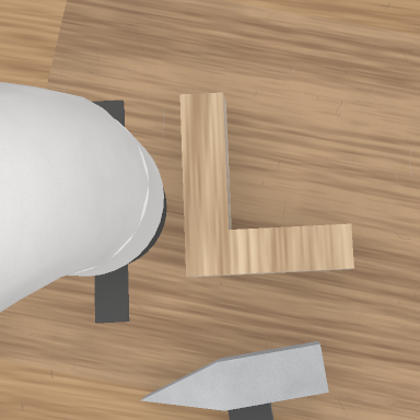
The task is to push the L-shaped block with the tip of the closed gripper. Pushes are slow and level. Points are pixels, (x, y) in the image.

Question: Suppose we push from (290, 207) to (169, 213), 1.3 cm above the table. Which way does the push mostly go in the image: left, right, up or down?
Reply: left

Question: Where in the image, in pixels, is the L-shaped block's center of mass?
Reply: (240, 211)

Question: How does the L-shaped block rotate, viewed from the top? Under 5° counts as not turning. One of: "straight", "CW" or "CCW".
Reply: straight
